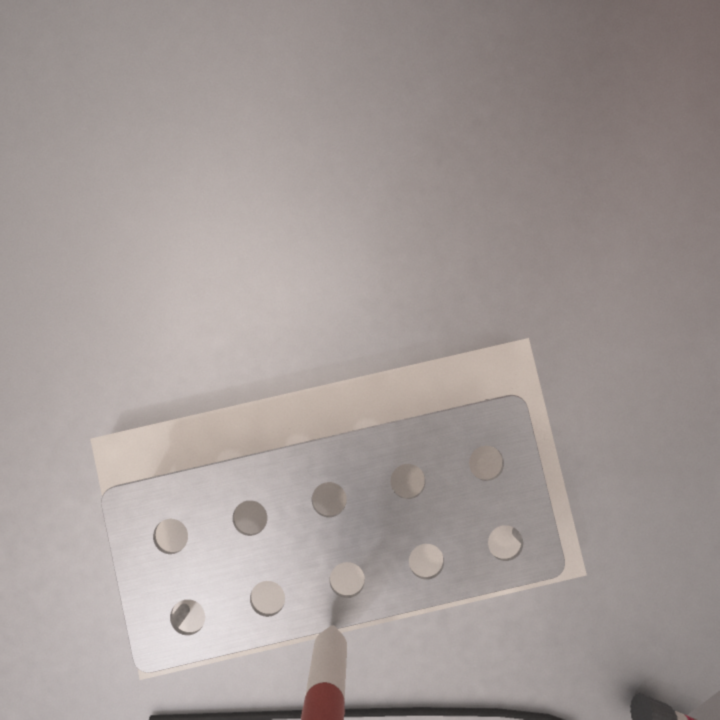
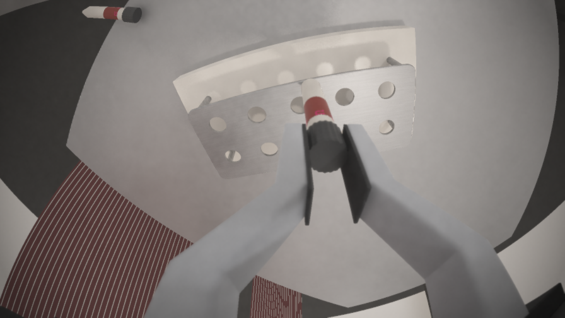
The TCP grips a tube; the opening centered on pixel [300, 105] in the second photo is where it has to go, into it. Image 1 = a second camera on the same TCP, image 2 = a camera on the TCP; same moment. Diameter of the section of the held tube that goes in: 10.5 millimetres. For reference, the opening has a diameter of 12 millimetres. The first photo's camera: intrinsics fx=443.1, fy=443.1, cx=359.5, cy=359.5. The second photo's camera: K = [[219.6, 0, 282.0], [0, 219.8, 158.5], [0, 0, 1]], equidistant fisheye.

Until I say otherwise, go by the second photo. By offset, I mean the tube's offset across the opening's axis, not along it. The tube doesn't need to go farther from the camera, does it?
Yes, it does.

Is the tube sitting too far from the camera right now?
No
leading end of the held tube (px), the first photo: [332, 629]
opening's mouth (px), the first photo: [347, 580]
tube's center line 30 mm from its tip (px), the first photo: [325, 692]
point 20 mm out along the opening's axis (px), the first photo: [345, 611]
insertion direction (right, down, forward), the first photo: [0.00, 0.04, 1.00]
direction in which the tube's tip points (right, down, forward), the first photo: [0.00, 0.04, 1.00]
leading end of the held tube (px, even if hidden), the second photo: [309, 81]
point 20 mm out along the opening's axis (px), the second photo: [302, 121]
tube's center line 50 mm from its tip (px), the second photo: [320, 126]
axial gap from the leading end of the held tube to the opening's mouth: 1.1 mm
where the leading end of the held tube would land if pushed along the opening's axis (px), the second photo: [309, 81]
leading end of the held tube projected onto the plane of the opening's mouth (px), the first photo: [332, 627]

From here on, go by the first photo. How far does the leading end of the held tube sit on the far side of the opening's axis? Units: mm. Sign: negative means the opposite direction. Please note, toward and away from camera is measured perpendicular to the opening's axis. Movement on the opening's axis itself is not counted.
16.1

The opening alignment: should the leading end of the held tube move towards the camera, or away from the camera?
towards
